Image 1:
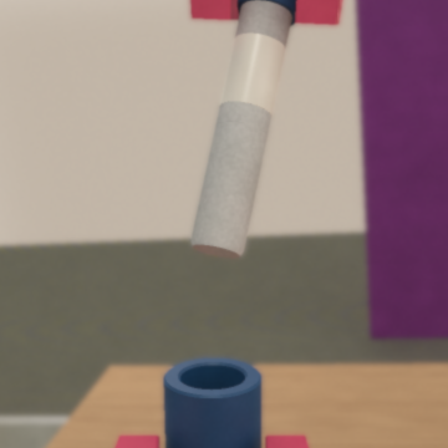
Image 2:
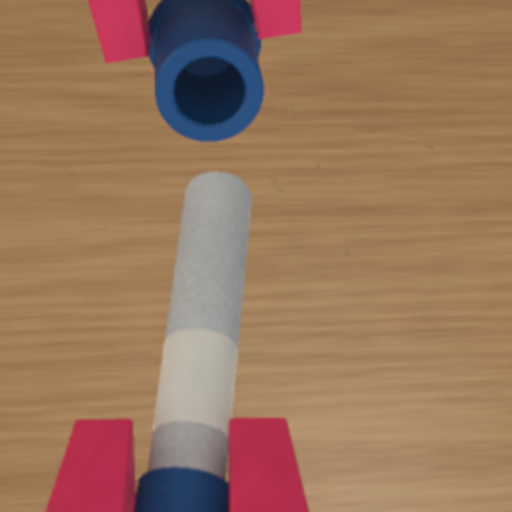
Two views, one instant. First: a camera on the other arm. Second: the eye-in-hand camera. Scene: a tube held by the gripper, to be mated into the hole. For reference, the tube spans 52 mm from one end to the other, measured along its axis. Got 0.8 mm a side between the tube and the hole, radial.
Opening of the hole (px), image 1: (212, 375)
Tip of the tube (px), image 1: (216, 251)
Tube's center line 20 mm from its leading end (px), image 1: (239, 141)
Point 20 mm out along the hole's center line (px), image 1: (211, 261)
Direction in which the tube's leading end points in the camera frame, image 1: [-0.20, 0.96, -0.18]
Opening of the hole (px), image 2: (209, 92)
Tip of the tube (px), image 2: (219, 190)
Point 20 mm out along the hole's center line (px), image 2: (215, 142)
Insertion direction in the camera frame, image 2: [-0.06, -0.42, 0.90]
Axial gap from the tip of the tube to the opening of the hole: 19.6 mm
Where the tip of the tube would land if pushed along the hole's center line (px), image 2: (213, 137)
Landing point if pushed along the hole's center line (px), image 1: (216, 358)
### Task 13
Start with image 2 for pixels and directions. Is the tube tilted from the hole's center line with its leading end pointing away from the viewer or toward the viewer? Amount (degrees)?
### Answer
27° toward
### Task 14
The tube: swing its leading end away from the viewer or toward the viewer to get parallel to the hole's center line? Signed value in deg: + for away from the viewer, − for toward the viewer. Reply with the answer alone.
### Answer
27
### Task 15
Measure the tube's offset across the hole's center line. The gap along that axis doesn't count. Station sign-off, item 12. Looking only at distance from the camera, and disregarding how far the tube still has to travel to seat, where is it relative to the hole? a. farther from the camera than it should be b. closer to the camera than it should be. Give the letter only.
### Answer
a
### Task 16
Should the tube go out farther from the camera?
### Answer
No
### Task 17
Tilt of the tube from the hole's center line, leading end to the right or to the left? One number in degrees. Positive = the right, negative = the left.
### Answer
10
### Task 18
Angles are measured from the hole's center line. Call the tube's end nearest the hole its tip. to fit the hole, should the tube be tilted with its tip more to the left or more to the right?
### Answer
left
